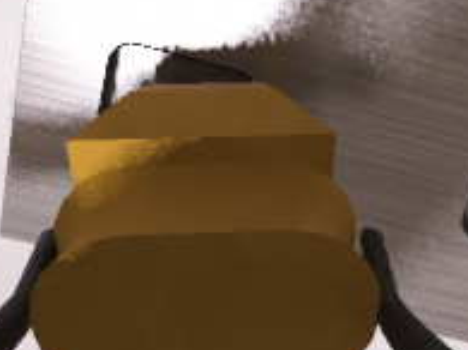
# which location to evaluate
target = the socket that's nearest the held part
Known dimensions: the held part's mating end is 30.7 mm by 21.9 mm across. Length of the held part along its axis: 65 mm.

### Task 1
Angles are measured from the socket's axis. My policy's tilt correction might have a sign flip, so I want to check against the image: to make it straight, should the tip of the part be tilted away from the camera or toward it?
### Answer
The tip should be tilted away from the camera.
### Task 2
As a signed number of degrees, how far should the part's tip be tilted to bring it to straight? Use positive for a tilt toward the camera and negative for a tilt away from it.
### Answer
-7°
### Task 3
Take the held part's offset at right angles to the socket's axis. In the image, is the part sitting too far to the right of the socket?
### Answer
Yes
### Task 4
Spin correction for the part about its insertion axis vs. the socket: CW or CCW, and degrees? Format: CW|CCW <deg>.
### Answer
CW 16
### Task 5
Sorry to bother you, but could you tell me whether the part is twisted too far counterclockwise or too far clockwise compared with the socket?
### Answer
Counterclockwise
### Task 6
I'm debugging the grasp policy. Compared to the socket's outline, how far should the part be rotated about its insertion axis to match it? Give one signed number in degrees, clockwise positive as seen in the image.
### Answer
16°
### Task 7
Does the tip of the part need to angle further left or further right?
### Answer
Further right
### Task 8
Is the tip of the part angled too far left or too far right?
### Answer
Too far left
